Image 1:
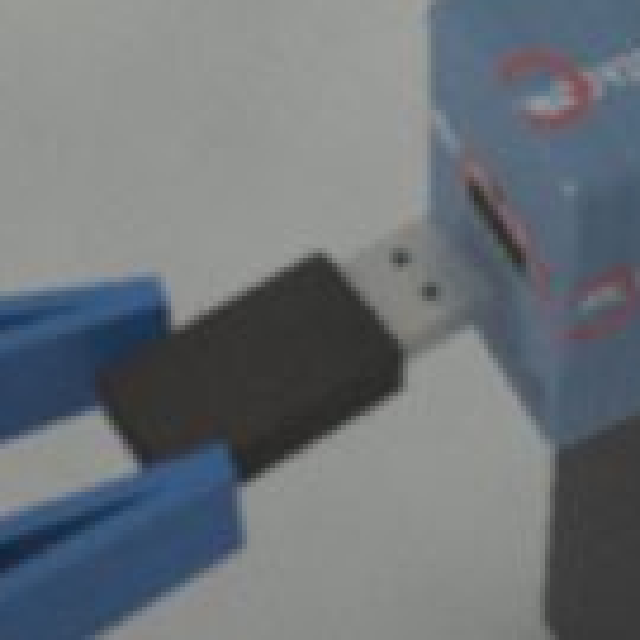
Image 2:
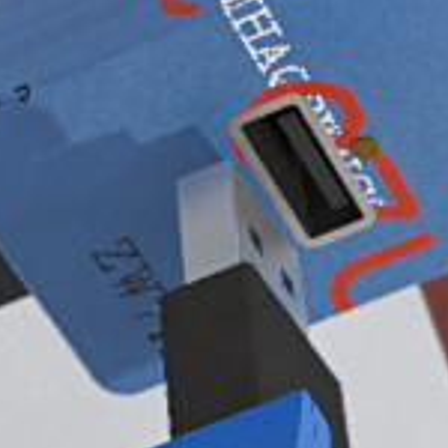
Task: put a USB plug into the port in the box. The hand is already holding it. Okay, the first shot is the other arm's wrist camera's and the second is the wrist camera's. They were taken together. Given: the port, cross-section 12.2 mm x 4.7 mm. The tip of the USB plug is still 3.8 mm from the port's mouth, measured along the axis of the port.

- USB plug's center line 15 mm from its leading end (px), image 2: [254, 369]
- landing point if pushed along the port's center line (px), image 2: [237, 186]
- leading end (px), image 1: [460, 262]
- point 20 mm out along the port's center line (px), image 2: [312, 347]
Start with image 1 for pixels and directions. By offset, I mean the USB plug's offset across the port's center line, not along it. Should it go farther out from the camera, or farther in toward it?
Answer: Farther in toward the camera, 4.7 mm.
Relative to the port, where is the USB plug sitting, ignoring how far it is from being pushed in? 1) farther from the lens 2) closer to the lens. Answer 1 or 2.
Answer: 1
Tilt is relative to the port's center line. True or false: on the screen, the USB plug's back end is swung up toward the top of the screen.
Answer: False
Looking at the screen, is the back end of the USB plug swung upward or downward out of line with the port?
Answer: downward
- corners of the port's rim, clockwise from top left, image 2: [238, 125], [295, 101], [366, 217], [310, 240]
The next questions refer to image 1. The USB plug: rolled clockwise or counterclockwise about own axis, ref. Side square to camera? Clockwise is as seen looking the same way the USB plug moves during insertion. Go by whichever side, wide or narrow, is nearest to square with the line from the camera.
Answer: counterclockwise
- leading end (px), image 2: [237, 217]
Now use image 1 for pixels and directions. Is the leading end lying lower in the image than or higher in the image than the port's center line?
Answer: lower
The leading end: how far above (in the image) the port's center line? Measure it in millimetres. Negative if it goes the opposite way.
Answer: -1.9
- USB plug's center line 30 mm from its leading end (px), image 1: [211, 404]
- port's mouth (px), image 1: [497, 226]
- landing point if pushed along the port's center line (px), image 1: [492, 249]
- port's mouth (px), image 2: [303, 172]
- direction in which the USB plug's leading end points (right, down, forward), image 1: [0.81, -0.41, 0.42]
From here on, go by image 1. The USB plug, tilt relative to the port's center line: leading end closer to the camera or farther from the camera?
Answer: farther
